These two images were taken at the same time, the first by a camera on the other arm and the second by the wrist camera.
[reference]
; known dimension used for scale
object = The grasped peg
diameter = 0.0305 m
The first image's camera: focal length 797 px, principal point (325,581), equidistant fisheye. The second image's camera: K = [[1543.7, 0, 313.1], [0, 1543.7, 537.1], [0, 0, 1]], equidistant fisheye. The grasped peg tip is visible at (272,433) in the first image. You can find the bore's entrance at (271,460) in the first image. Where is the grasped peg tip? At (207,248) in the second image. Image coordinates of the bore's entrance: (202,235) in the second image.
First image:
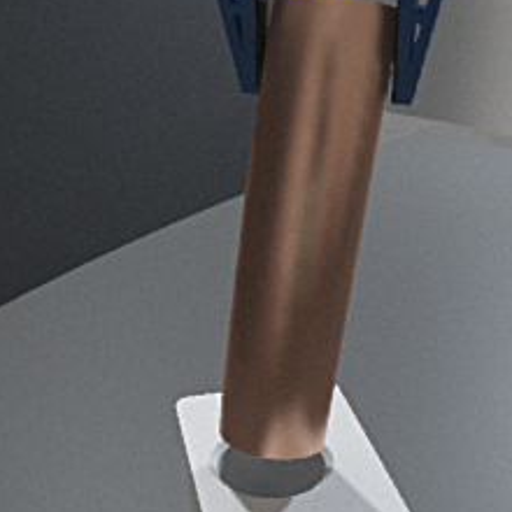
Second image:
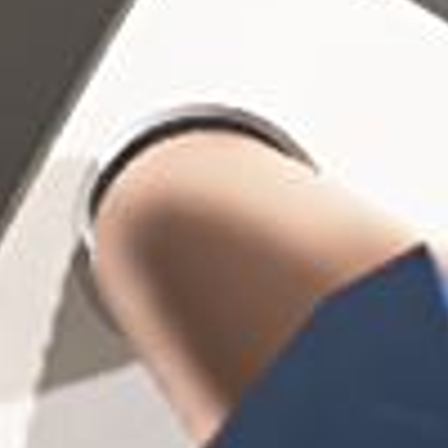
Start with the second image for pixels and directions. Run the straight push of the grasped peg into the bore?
Not yet. Swing the grasped peg's back end 9.7 deg to the left, pivoting on its tip. Then push it straight in.
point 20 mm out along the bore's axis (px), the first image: (272,400)
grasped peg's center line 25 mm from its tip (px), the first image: (283,351)
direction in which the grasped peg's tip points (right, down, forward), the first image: [-0.15, 0.80, 0.58]
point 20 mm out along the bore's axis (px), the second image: (209,269)
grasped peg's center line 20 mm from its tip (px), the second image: (244,281)
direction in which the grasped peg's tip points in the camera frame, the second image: [-0.28, -0.37, 0.89]
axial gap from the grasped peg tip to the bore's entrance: 9 mm
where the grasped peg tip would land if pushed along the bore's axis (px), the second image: (204,233)
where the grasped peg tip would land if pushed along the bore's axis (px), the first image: (271,459)
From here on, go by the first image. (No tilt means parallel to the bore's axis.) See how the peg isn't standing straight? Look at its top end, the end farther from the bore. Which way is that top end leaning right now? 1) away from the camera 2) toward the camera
1
